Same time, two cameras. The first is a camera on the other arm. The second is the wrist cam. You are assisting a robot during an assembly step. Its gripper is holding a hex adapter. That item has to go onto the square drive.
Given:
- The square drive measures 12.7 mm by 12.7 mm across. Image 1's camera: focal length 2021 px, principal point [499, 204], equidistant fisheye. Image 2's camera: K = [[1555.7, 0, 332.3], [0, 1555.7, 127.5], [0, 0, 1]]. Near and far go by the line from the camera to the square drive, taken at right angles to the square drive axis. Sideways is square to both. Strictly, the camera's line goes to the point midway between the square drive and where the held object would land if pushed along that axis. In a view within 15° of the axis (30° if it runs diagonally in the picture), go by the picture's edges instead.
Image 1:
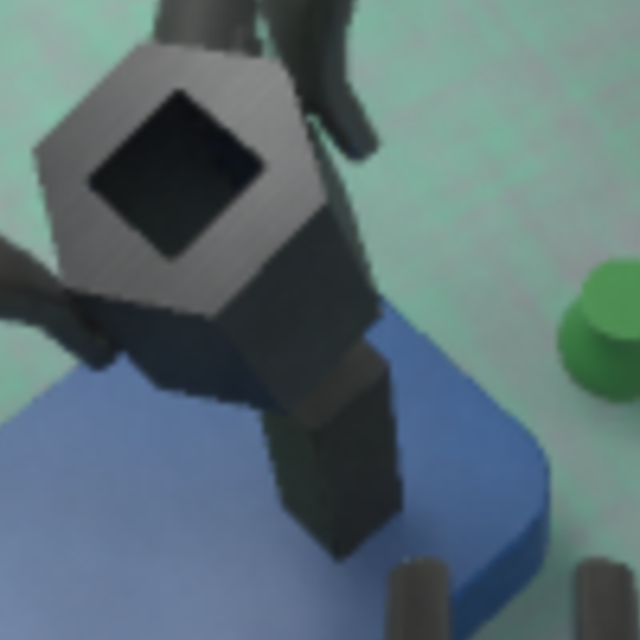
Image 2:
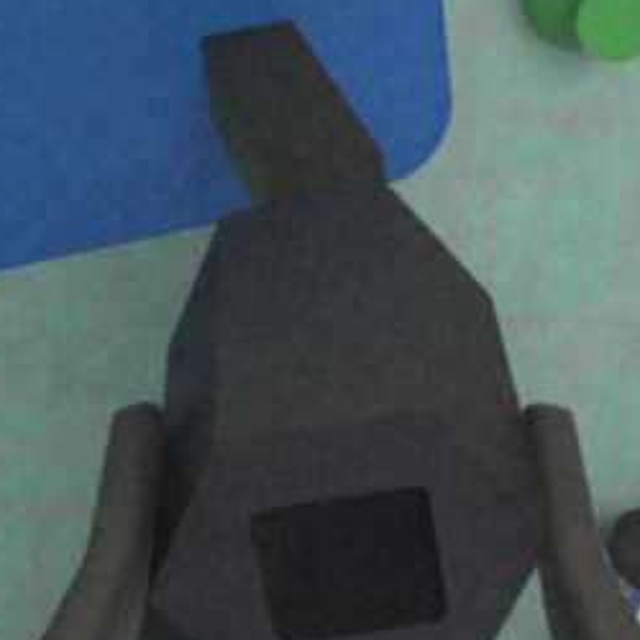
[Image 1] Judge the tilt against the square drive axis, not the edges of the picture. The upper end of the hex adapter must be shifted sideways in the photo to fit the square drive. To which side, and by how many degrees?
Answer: Right, 9°
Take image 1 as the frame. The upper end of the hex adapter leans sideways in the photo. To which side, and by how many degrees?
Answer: Left, 9°
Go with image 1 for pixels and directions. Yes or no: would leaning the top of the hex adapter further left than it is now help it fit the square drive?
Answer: no
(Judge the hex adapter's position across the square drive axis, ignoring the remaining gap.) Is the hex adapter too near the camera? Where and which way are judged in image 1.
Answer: Yes
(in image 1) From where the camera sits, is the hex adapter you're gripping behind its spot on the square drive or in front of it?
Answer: In front
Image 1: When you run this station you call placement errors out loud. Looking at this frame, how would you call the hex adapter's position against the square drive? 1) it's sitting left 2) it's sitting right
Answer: 1
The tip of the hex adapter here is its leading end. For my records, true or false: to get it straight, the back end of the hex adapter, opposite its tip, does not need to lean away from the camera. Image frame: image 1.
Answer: False
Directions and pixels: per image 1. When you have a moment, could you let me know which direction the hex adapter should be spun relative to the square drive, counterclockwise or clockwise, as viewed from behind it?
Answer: Clockwise
